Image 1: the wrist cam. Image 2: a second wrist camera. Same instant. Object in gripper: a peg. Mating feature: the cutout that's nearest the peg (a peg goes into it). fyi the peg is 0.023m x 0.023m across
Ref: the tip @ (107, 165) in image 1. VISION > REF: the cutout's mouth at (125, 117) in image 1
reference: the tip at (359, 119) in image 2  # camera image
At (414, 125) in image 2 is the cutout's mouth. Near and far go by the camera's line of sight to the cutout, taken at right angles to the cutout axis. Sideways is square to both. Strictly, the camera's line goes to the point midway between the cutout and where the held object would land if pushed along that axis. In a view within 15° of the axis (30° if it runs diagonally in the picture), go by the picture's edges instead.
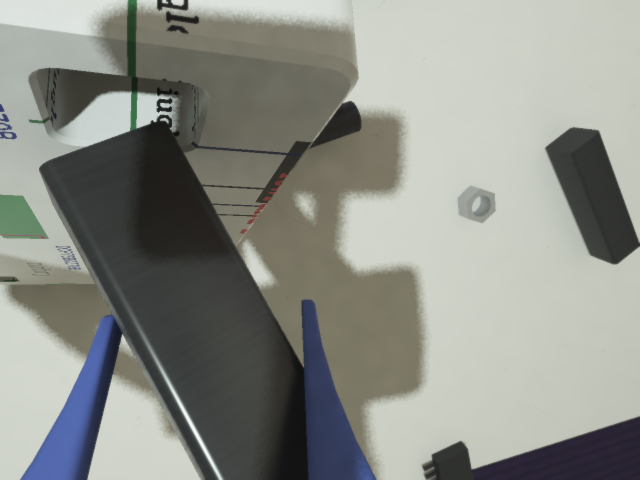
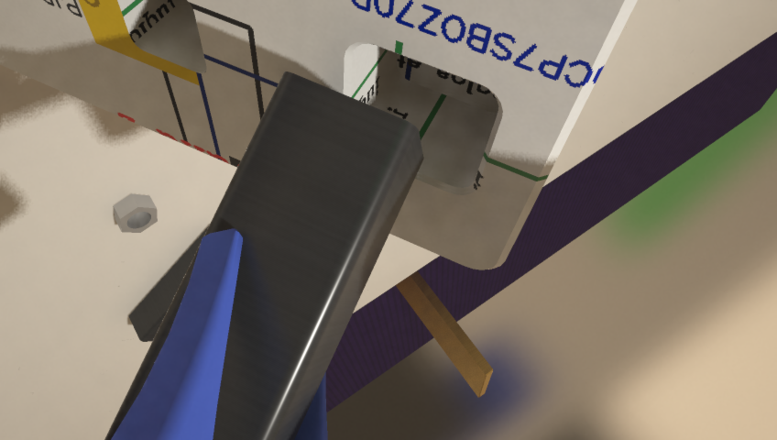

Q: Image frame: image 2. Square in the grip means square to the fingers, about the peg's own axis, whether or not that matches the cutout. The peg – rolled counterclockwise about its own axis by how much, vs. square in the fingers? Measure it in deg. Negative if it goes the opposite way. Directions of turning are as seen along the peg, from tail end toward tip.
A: -24

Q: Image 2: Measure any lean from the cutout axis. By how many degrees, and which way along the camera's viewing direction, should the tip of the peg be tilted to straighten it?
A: 27° away from the camera

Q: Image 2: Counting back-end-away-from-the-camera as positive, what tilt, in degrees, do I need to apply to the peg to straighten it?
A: -27 degrees

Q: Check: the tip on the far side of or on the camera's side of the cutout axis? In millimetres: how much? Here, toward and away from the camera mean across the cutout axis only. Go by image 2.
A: camera's side, 1 mm

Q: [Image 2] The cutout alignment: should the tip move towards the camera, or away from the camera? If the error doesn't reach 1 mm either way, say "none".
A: none

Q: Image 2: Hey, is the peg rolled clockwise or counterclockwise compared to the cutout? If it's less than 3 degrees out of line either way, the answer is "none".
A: none
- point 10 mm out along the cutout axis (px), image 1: (123, 169)
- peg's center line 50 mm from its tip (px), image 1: (235, 397)
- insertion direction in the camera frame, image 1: [-0.06, -0.97, 0.25]
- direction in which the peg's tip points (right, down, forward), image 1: [-0.49, -0.87, 0.05]
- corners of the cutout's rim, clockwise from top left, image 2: (350, 40), (502, 97), (468, 197), (346, 146)
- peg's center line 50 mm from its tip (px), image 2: (228, 395)
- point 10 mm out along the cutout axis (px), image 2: (390, 164)
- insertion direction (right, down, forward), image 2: [0.41, -0.74, 0.53]
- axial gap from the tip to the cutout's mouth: 6 mm
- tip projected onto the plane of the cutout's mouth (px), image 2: (375, 96)
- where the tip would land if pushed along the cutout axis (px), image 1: (108, 135)
